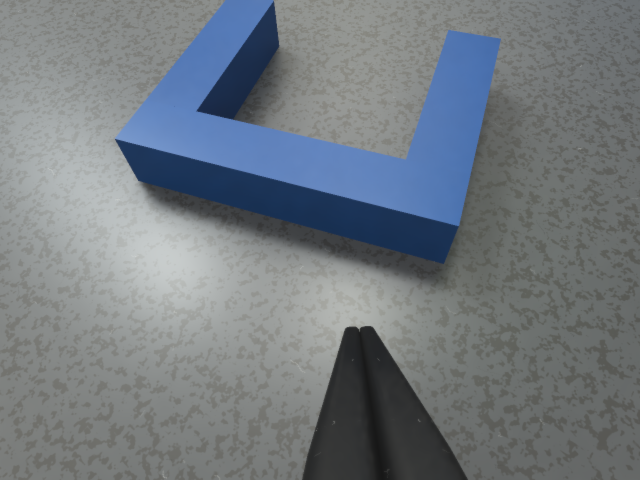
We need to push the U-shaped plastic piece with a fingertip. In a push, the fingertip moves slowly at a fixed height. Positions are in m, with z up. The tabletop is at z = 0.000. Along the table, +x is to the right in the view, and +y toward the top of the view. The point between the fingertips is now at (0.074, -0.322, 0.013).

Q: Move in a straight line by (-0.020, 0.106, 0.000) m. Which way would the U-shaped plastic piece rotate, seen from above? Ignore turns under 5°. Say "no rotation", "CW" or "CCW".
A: no rotation

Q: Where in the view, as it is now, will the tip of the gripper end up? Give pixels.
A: (306, 122)

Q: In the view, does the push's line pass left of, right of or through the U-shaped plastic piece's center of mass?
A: Through it

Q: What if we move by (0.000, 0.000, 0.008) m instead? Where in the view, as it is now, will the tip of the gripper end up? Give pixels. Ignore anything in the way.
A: (360, 328)
